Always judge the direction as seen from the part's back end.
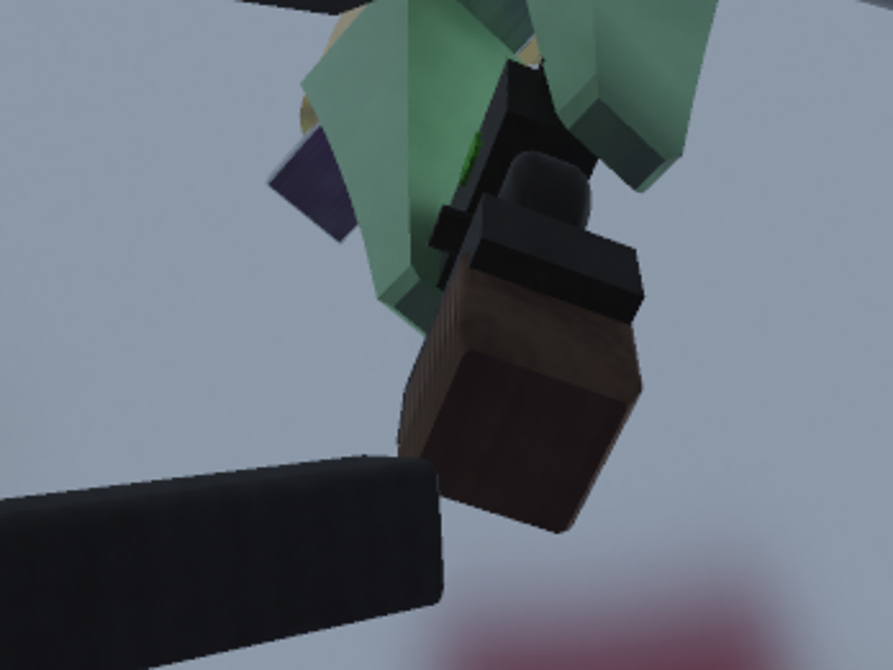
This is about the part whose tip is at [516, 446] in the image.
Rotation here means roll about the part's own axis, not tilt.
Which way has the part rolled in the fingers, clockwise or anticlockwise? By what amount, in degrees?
Clockwise, 21°

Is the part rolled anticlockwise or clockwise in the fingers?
Clockwise
